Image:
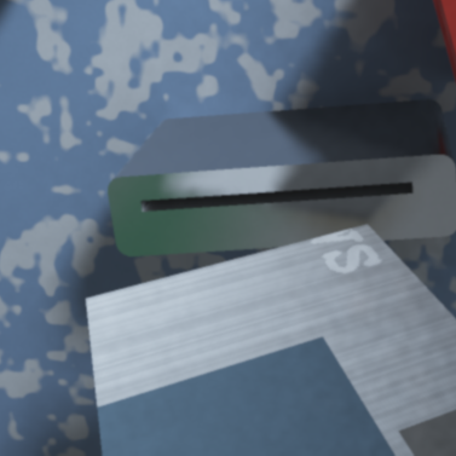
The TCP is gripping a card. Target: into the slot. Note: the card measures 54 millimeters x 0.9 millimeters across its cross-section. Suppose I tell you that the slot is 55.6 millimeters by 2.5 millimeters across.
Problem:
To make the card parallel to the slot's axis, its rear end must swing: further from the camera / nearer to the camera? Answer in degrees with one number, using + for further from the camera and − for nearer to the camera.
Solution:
9

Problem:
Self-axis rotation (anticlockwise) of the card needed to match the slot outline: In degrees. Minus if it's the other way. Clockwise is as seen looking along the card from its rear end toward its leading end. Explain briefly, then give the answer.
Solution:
Across its leading end, its midline runs from (94, 298) to (360, 227)
Matched to the slot, that would run from (94, 299) to (360, 226)
So it's rolled about 1° clockwise
So: 1

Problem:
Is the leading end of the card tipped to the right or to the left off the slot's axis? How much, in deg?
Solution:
left, 22°

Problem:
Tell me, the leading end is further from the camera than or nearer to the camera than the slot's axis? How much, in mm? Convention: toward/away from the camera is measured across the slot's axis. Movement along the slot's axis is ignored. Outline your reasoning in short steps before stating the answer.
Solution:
Leading end at (236, 260), slot at (275, 197)
Gap along the axis ≈ 12.5 mm
Pushed straight in, it lands at (247, 229)
Its miss has a component of 39.7 px further from the camera
Scale that way ≈ 4.52 px/mm
Offset = 39.7 / 4.52 = 8.8 mm
So: further, 8.8 mm

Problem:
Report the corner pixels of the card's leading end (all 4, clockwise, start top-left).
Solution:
(94, 295), (360, 225), (361, 229), (94, 300)

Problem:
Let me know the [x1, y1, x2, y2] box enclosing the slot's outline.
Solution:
[140, 181, 413, 211]

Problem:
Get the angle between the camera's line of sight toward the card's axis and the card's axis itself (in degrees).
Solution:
30°

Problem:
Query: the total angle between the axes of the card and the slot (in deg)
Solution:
24°
